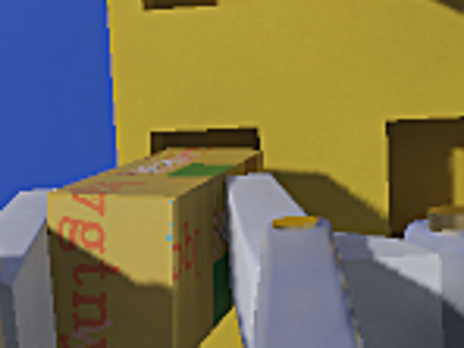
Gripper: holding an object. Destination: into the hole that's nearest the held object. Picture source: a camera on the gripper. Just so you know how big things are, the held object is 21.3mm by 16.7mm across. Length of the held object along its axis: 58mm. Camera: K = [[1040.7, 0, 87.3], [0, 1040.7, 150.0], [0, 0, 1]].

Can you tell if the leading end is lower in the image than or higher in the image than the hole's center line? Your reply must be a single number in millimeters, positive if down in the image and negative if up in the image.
0.2

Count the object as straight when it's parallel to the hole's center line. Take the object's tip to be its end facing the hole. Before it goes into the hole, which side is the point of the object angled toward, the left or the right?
It's angled toward the right.

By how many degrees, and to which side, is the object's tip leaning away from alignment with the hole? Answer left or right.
10 degrees, right

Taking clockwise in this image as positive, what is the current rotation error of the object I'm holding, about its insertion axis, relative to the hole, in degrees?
+3°

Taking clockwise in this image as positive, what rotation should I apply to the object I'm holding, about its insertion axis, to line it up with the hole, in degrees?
-3°

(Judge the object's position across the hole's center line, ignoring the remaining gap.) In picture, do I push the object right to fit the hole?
No

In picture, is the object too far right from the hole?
Yes

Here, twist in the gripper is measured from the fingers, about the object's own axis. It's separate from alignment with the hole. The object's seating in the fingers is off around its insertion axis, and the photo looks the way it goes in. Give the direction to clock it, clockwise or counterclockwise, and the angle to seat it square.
counterclockwise, 4°

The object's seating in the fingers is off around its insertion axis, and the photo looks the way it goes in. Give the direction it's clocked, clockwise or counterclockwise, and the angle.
clockwise, 4°

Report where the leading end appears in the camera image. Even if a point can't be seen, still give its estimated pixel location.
[216, 209]

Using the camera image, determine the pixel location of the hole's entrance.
[207, 195]

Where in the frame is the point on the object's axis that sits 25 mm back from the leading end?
[180, 234]

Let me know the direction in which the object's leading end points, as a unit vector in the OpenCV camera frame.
[0.34, -0.10, 0.94]

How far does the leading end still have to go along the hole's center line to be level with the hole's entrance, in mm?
Can't tell exactly from nearly end-on: probably 7 to 28 mm. A side view would help.

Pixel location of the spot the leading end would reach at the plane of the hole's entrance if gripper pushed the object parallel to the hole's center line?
[220, 196]

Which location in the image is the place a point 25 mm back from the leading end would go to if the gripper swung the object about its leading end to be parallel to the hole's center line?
[209, 239]
